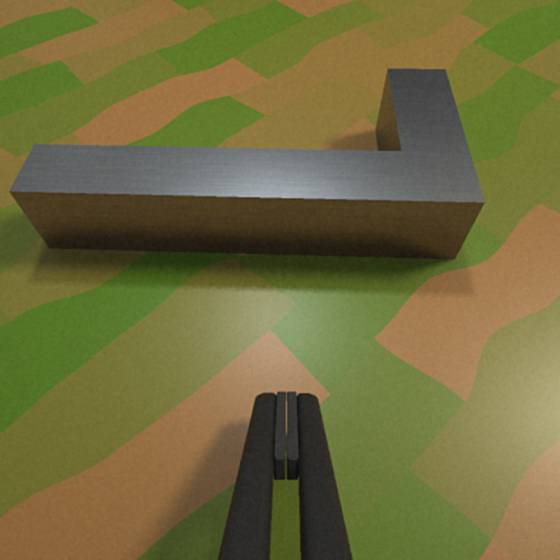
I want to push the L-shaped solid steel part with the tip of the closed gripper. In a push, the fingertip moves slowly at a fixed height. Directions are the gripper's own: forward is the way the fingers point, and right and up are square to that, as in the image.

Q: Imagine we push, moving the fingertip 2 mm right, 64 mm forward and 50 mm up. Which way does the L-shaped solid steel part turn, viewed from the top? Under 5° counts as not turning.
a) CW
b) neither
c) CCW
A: b

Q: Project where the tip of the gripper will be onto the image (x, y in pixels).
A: (293, 179)

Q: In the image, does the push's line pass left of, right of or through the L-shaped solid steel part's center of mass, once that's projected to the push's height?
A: Through it
